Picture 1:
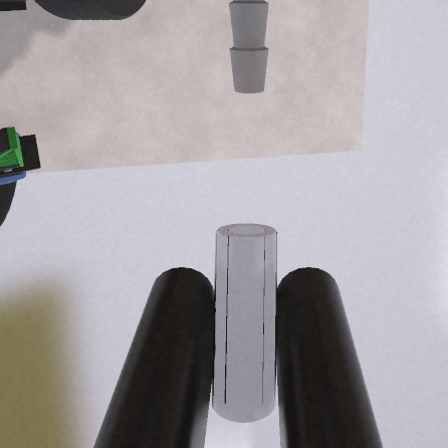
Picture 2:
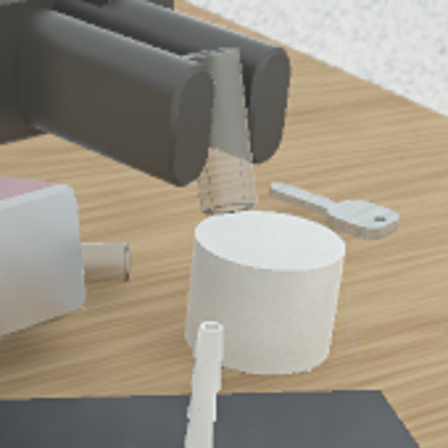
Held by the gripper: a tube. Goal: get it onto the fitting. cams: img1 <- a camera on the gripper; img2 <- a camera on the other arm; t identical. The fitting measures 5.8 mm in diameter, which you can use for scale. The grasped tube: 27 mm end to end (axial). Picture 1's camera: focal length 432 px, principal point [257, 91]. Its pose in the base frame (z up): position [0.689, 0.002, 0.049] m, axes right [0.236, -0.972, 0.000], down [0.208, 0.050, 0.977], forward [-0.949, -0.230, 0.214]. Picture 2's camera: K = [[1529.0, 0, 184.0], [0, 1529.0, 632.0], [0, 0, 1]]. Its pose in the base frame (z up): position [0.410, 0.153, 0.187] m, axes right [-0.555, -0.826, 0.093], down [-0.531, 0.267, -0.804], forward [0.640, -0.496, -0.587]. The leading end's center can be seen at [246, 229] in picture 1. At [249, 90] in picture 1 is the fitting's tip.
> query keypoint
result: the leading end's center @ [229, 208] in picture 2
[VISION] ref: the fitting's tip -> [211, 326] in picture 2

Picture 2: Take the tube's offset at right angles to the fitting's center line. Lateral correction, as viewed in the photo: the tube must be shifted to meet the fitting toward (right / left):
Left
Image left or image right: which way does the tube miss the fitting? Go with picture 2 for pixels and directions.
Image right
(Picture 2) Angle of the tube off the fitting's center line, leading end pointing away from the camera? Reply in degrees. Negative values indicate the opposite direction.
-10
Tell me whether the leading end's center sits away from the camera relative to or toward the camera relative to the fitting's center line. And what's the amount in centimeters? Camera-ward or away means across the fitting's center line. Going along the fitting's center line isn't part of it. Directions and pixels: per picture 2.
0.13 cm toward
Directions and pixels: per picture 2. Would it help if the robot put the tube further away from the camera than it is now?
Yes
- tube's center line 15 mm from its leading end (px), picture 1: [245, 324]
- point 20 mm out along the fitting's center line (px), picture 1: [249, 211]
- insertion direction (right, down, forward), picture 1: [0.00, -0.98, -0.21]
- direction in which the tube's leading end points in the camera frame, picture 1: [0.02, -1.00, 0.09]
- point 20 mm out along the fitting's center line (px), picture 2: [223, 226]
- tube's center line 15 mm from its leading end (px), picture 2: [218, 123]
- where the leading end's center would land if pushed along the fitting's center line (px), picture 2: [215, 330]
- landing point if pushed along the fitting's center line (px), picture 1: [245, 88]
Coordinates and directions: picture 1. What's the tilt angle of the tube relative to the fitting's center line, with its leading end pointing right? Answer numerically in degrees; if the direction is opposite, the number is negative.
1
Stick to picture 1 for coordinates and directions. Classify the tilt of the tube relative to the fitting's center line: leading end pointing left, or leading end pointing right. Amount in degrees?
1 deg right
